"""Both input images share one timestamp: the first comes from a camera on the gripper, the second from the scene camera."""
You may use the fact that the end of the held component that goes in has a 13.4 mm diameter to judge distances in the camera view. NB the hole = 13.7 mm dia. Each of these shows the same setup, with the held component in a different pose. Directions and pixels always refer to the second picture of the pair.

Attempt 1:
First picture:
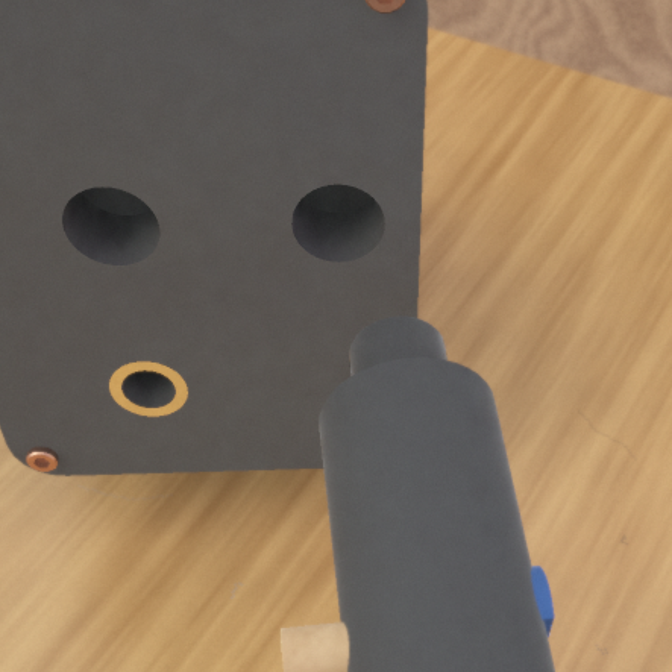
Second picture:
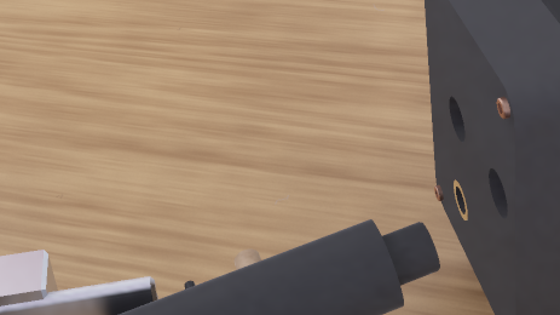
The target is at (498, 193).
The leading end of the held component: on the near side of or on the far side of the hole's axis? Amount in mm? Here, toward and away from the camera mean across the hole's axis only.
near side, 1.6 mm
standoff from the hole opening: 21.8 mm

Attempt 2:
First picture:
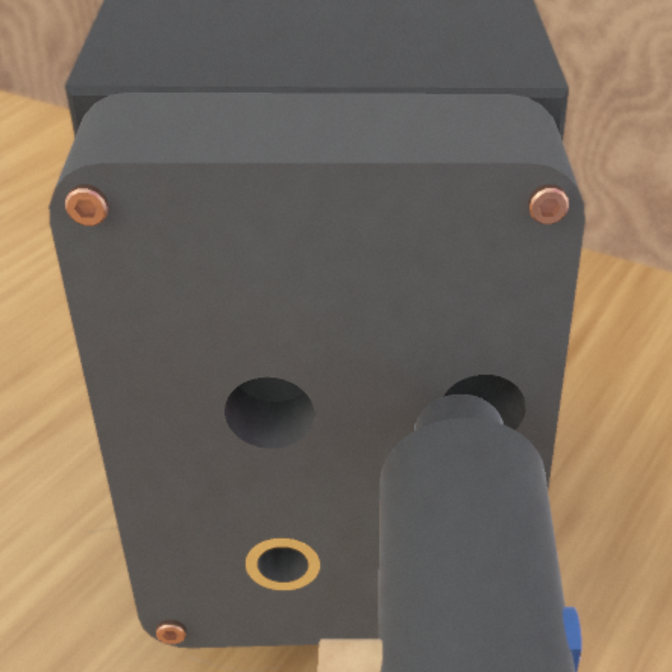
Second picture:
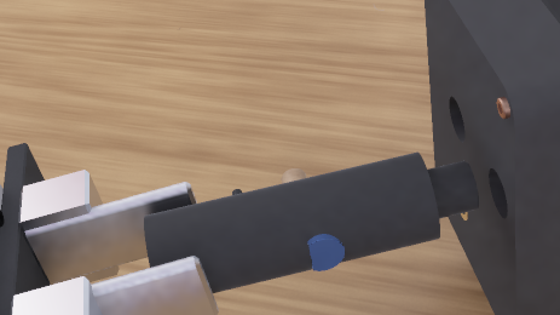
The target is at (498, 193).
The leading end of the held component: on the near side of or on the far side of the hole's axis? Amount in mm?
far side, 2.0 mm
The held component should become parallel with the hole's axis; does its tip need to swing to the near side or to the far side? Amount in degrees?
far side, 2.3 deg
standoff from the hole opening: 5.9 mm

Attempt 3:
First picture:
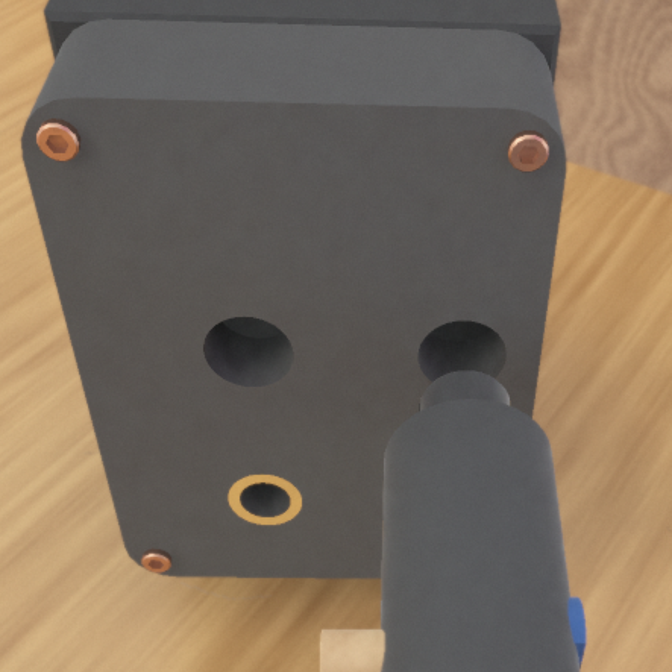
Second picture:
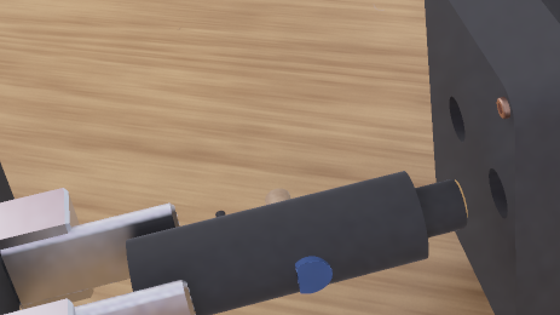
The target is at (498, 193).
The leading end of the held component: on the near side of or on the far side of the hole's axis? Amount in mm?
0.0 mm
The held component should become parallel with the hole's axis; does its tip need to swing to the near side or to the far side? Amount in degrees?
0.0 deg
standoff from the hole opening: 11.0 mm

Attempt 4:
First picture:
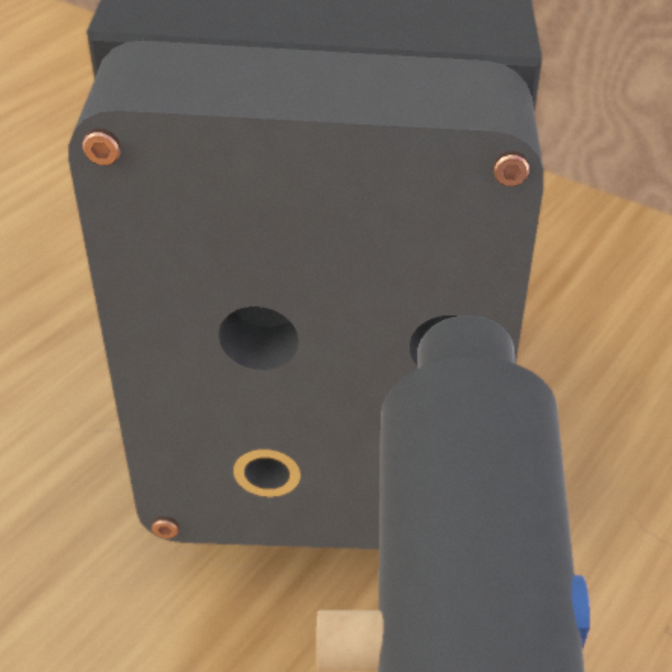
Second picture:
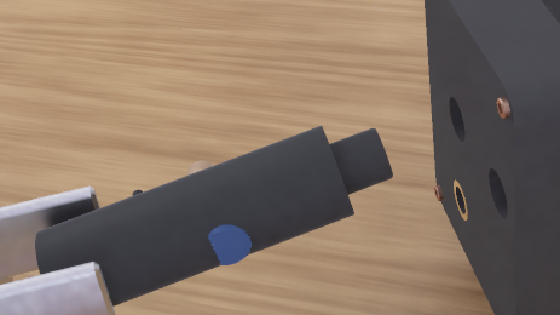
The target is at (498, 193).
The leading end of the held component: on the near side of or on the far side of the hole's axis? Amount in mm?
near side, 16.4 mm
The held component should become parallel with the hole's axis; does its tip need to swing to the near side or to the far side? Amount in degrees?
far side, 5.6 deg
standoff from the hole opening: 29.9 mm

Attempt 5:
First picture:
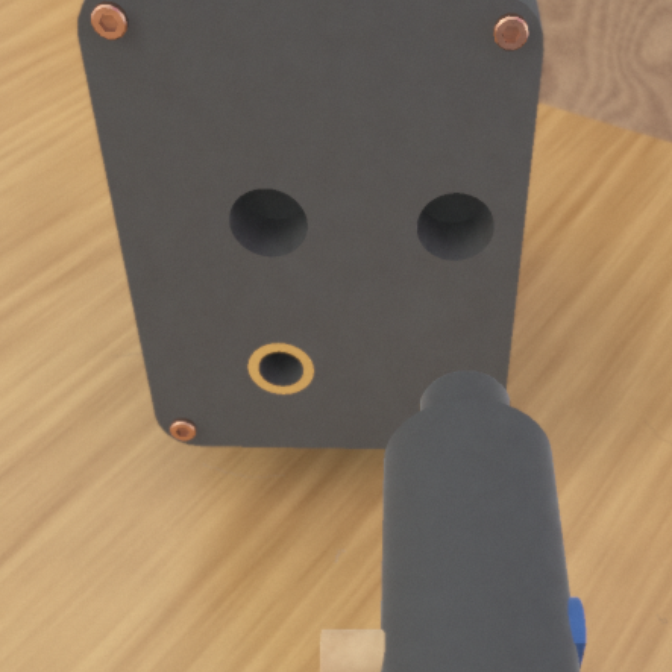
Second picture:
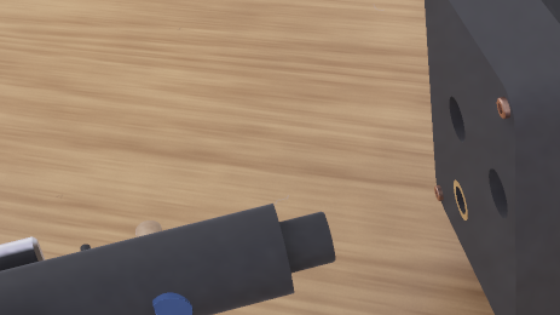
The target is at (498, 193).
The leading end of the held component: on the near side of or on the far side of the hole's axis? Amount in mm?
0.0 mm
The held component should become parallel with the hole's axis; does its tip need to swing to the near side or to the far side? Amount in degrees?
0.0 deg
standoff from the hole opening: 46.8 mm

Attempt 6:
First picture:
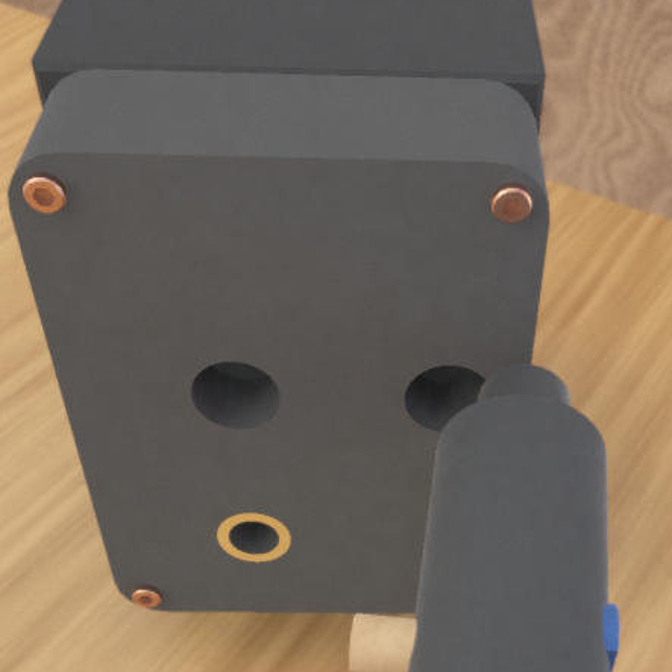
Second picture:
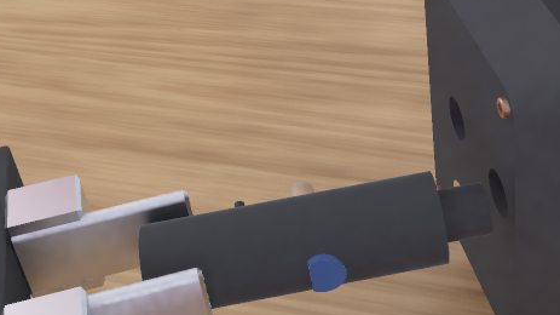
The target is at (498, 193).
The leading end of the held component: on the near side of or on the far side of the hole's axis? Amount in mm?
near side, 12.4 mm
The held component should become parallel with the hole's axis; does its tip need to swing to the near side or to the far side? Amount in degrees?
far side, 5.5 deg
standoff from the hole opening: 7.3 mm
